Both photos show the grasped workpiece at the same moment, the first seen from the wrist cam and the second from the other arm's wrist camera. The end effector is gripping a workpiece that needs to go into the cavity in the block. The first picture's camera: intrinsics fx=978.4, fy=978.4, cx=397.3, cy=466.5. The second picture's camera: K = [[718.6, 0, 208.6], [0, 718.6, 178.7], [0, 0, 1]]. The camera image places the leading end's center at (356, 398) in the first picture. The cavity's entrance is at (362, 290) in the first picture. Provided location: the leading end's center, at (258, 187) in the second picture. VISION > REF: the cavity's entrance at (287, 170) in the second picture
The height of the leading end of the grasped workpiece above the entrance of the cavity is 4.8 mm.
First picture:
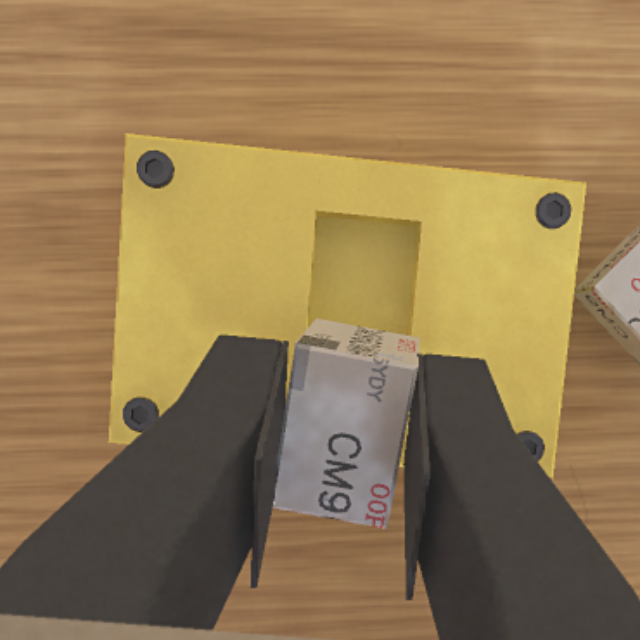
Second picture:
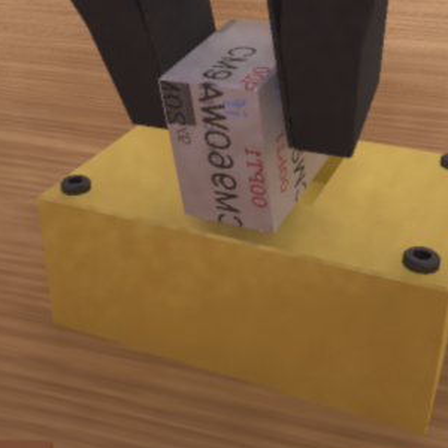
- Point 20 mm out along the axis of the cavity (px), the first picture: (365, 284)
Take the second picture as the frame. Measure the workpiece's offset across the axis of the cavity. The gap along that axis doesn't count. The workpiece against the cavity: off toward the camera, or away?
toward the camera
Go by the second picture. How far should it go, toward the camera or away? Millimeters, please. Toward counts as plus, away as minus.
-18 mm
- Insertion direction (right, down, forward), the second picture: [0.01, 0.89, 0.45]
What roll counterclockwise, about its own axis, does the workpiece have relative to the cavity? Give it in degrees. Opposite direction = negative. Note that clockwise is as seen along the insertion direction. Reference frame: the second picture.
-5
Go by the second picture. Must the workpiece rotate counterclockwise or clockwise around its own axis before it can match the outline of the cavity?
Counterclockwise
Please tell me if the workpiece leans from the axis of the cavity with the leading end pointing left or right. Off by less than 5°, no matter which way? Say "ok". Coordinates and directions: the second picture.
Right
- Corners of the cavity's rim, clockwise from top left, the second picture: (268, 141), (346, 154), (311, 206), (224, 188)
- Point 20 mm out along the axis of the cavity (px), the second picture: (292, 79)
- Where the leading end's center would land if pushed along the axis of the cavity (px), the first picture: (355, 397)
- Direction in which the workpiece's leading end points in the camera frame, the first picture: [0.03, -0.27, 0.96]
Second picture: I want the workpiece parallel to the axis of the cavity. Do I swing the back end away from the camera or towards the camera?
Away
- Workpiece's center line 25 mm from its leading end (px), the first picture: (343, 434)
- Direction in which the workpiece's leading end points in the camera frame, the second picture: [0.14, 0.83, 0.54]
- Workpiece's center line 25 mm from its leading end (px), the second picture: (243, 63)
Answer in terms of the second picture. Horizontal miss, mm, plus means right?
-6 mm
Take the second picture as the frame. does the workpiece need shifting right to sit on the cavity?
yes
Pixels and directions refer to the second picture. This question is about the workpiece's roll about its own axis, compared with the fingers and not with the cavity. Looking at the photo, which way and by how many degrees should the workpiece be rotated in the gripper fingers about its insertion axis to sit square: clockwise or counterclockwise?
counterclockwise, 5°
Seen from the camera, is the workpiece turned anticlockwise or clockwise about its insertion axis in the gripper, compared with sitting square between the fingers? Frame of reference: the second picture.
Clockwise
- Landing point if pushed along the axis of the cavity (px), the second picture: (258, 210)
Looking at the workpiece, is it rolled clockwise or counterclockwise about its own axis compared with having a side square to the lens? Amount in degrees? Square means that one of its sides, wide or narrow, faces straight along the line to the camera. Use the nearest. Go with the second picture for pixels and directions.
Clockwise, 30°
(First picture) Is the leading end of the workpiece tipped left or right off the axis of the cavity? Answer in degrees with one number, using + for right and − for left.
5
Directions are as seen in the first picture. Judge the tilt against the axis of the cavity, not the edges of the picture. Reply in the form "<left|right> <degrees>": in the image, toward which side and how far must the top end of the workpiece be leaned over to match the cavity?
right 5
